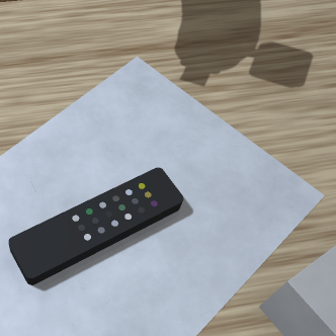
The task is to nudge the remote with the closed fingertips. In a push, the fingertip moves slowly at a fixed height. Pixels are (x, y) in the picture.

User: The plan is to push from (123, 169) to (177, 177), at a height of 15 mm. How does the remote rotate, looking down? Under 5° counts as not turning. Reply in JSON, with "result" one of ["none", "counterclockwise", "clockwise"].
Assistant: {"result": "clockwise"}
